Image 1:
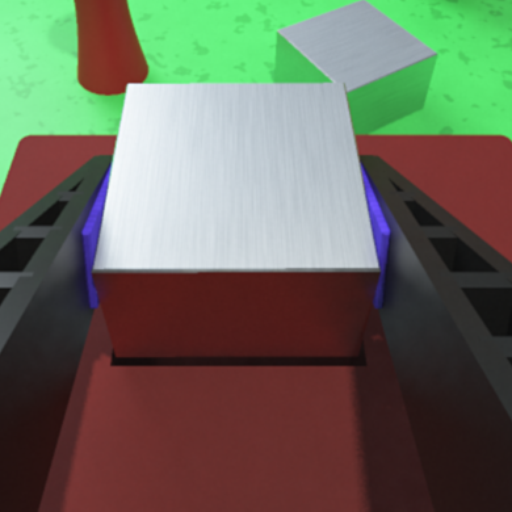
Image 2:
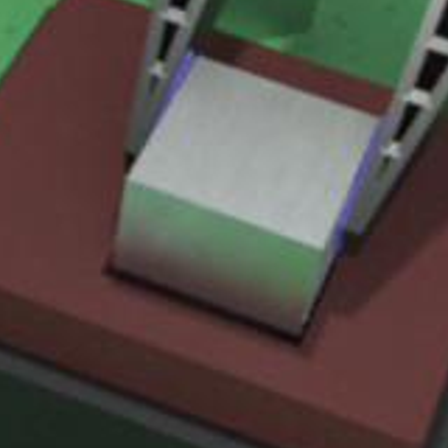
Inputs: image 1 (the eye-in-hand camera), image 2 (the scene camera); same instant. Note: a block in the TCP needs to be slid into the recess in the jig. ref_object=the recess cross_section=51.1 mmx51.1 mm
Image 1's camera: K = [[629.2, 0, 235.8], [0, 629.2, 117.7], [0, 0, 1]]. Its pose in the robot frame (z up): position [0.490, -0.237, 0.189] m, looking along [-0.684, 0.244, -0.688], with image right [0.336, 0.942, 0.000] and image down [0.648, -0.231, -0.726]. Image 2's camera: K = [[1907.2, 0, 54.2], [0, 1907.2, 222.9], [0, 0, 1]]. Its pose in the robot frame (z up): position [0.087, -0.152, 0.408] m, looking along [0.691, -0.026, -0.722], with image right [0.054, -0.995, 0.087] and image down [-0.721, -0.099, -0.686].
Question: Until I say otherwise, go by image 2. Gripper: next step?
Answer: It's lined up and straight, so push it straight in.
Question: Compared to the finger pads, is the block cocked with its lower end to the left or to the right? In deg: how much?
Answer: 0 degrees
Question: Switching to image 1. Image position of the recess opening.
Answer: (238, 257)
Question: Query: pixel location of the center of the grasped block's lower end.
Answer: (236, 255)
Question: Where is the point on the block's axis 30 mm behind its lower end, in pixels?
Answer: (236, 165)
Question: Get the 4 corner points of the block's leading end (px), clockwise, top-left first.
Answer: (142, 175), (331, 174), (357, 357), (116, 357)
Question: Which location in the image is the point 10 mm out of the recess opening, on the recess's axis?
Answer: (238, 230)
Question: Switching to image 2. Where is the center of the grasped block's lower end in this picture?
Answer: (236, 235)
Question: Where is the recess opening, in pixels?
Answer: (233, 241)
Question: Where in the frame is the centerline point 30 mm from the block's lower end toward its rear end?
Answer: (256, 149)
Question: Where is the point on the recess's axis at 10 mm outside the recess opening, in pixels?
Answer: (239, 213)
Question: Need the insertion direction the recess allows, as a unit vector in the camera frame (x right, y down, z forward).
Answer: [-0.09, 0.69, 0.72]
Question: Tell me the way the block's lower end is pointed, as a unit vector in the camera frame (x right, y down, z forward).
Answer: [-0.09, 0.68, 0.72]
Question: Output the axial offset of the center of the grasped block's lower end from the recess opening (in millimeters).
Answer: 1.6 mm
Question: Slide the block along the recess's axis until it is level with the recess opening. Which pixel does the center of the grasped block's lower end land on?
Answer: (235, 240)
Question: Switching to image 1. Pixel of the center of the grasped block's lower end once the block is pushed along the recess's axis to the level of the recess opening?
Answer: (236, 259)
